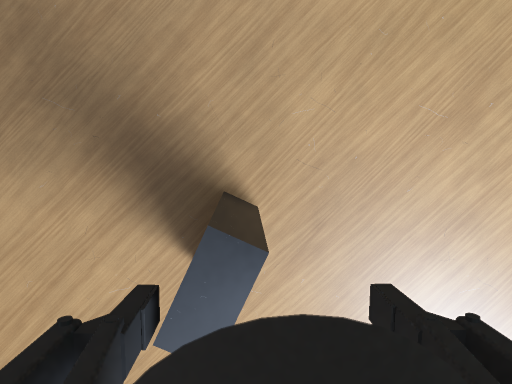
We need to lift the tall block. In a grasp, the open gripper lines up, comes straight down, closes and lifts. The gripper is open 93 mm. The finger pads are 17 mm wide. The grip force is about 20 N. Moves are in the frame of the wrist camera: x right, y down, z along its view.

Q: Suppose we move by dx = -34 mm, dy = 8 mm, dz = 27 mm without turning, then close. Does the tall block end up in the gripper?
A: Yes

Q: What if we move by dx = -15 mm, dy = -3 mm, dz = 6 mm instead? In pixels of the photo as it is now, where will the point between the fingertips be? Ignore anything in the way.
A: (232, 290)

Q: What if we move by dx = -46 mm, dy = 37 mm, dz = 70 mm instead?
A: (190, 325)

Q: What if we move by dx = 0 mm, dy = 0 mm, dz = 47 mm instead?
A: (263, 275)
